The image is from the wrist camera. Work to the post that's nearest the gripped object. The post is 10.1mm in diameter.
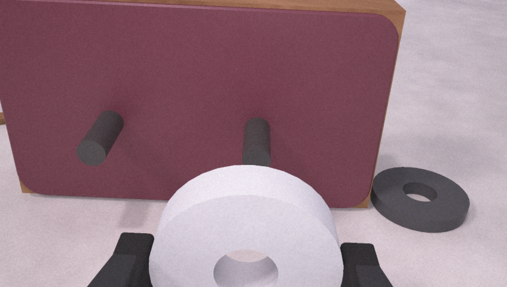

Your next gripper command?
It's lined up and straight, so guide it straight on.
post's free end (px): (256, 161)
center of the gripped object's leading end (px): (247, 239)
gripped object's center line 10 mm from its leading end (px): (246, 266)
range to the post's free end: 16.5 cm
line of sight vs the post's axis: 31°
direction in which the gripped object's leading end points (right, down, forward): [0.02, -0.48, 0.88]
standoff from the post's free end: 41 mm
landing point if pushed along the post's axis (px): (250, 161)
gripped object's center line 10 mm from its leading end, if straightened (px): (246, 266)
